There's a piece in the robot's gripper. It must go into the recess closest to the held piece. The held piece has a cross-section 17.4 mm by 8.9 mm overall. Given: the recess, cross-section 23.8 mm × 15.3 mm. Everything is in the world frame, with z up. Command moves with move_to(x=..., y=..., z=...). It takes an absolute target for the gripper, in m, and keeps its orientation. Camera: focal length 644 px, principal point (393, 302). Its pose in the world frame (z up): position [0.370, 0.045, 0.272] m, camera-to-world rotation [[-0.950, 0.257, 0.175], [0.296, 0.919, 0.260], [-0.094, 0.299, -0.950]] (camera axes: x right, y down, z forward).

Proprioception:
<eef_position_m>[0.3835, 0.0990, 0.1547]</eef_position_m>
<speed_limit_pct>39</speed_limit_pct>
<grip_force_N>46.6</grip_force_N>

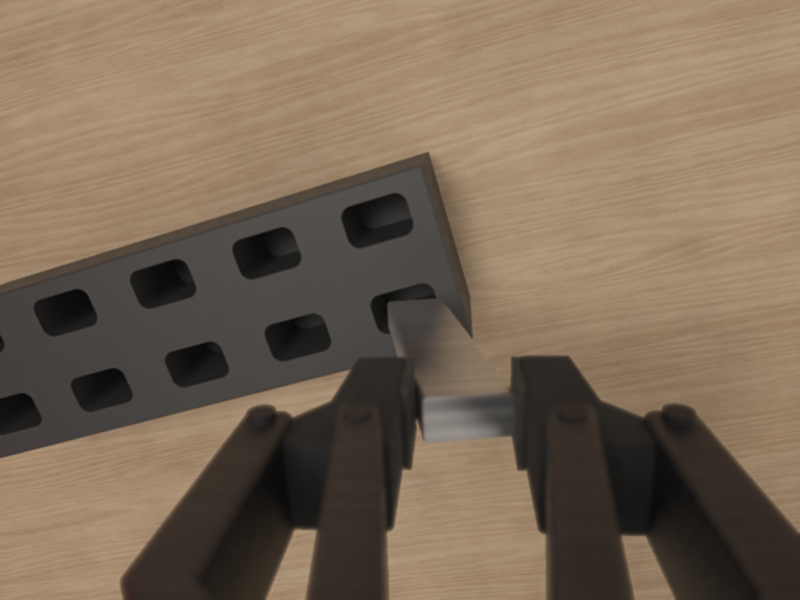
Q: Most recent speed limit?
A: 39%

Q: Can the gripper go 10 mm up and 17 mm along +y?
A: move_to(x=0.3835, y=0.1160, z=0.1647)
